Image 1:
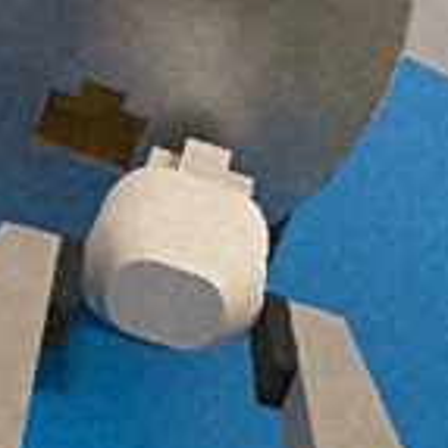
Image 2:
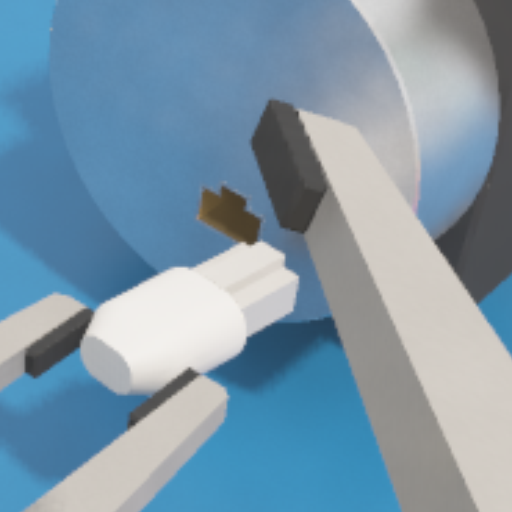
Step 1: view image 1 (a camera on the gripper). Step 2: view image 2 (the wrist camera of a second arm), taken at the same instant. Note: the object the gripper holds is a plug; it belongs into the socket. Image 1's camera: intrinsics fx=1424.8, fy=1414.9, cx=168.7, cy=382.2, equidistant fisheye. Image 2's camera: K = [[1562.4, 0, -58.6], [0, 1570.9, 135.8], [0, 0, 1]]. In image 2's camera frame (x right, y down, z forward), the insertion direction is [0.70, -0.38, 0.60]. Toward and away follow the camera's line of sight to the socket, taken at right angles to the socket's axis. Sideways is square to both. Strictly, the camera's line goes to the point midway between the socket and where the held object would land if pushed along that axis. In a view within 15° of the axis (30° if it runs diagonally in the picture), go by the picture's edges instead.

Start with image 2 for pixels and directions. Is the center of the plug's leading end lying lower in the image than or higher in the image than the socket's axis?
lower

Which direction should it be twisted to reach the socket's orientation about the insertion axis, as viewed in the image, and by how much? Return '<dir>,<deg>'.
clockwise,2.9

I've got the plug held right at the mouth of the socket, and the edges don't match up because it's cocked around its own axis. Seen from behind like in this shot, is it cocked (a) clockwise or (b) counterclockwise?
b

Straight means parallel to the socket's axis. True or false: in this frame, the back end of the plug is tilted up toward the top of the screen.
True

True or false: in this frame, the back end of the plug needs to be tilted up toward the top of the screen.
False

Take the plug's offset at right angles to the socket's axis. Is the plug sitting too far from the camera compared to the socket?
No

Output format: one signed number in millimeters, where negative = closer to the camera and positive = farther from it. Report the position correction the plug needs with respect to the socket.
6.5

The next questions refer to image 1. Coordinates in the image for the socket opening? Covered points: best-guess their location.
(90, 129)

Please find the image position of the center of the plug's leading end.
(194, 188)

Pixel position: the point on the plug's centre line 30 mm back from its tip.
(171, 278)

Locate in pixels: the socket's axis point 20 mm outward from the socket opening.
(79, 189)

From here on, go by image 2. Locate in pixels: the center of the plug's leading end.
(268, 275)

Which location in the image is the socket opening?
(229, 218)

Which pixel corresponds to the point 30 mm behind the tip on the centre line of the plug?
(138, 346)

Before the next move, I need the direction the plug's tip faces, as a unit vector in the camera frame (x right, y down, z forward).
[0.77, -0.30, 0.57]

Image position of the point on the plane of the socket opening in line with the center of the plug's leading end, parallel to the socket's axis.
(293, 257)

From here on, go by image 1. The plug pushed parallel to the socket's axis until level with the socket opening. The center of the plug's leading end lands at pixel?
(194, 168)
